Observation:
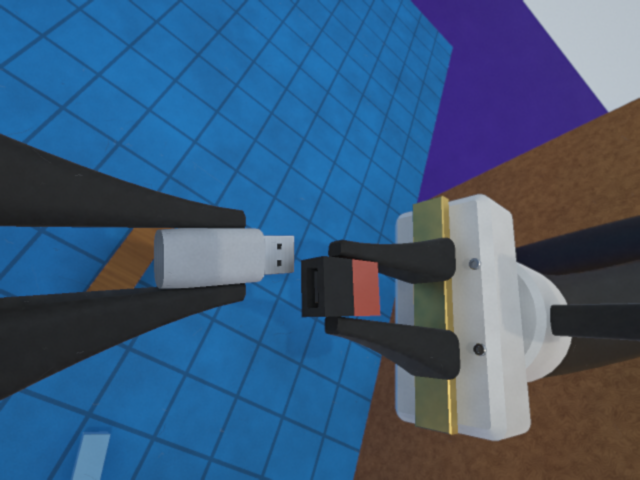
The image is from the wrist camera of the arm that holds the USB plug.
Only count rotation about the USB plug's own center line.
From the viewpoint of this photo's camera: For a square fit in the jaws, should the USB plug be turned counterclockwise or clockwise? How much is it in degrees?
0 degrees
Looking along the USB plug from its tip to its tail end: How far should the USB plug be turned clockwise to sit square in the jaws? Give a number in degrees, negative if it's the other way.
0
